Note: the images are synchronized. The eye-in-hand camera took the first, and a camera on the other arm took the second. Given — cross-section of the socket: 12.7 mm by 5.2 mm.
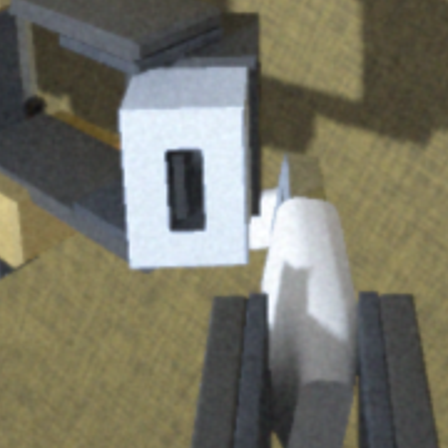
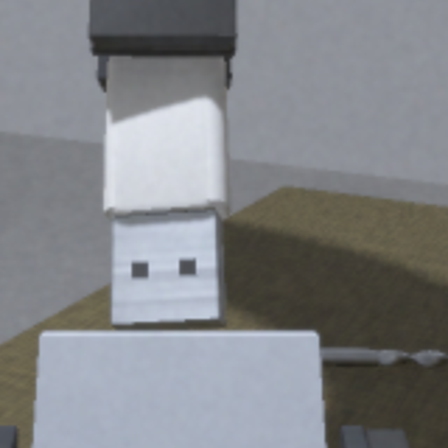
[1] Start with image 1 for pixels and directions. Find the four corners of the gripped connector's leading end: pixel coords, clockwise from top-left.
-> (285, 150), (318, 155), (302, 236), (268, 232)
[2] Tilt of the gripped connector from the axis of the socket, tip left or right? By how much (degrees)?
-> left, 2 degrees
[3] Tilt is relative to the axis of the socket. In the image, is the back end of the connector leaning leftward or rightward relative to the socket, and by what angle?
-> Rightward, 2°
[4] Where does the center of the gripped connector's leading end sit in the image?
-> (293, 194)
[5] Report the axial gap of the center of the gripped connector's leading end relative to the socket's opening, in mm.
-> 3.3 mm
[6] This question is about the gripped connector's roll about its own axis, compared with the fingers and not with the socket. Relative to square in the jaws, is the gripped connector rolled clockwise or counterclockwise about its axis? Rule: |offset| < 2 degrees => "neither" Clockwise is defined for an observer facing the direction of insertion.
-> clockwise
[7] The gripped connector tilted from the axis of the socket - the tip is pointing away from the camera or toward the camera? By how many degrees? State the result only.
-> away, 1 degree
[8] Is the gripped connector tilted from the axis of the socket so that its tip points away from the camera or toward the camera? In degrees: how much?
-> away, 1 degree
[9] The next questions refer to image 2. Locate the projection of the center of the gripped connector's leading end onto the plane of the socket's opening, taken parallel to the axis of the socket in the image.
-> (168, 360)
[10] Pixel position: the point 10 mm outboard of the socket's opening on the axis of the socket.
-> (179, 234)
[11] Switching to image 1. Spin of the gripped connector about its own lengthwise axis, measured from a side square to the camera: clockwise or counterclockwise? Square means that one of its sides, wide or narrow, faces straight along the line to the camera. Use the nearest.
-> clockwise
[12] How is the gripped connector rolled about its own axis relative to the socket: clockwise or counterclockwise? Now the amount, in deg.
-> clockwise, 11 degrees
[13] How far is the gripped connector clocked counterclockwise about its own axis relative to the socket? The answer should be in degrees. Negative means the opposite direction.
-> -11
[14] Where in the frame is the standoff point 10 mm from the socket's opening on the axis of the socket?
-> (177, 236)
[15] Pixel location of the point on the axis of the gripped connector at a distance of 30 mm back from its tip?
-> (313, 365)
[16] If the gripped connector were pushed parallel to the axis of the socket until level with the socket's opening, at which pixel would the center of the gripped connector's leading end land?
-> (293, 180)
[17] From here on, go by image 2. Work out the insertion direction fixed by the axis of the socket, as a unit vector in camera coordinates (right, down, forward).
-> [0.00, 0.88, -0.47]
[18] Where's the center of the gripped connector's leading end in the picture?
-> (168, 327)
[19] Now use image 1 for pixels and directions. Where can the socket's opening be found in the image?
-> (185, 190)
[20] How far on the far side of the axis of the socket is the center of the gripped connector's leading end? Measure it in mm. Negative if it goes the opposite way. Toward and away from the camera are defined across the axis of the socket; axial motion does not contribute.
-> -2.5
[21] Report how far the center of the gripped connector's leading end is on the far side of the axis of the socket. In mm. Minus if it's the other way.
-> -2.5
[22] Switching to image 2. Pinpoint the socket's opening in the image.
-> (179, 342)
